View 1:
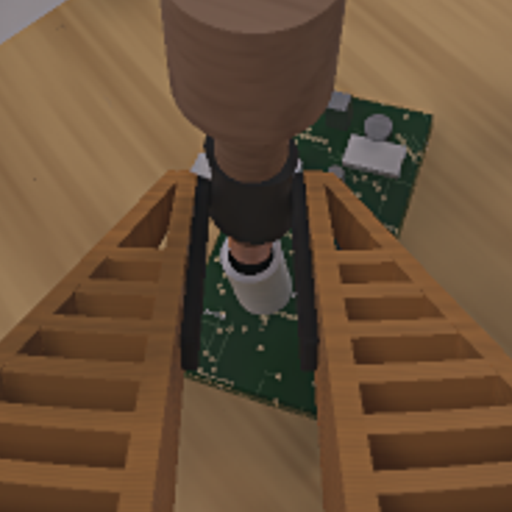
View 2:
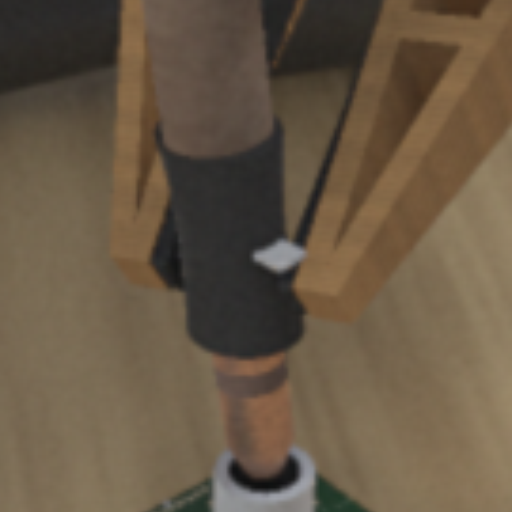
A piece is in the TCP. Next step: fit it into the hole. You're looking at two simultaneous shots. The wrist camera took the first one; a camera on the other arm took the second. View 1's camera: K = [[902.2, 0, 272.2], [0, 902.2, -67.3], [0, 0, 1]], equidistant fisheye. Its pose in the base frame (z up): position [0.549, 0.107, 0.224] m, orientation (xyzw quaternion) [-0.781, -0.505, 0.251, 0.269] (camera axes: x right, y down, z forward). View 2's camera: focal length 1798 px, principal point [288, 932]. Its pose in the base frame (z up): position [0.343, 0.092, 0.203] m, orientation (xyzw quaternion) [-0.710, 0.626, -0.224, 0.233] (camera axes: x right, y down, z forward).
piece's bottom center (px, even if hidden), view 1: [250, 252]
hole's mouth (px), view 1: [250, 254]
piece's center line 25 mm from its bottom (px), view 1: [251, 182]
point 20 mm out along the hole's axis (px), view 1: [231, 202]
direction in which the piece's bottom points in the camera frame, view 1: [-0.02, 0.69, 0.73]
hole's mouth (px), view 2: [264, 470]
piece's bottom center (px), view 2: [264, 467]
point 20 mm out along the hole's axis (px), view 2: [268, 292]
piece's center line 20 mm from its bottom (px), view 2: [239, 283]
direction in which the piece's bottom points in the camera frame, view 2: [0.11, 0.65, 0.75]
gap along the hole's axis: 0.4 mm
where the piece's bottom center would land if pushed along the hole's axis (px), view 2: [264, 470]
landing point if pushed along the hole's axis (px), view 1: [250, 253]
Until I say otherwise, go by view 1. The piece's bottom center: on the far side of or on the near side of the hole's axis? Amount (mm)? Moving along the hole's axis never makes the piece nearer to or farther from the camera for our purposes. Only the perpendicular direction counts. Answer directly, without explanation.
0.1 mm to the far side
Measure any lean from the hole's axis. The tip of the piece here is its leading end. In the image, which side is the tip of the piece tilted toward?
Left
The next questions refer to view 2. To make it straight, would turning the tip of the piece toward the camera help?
No
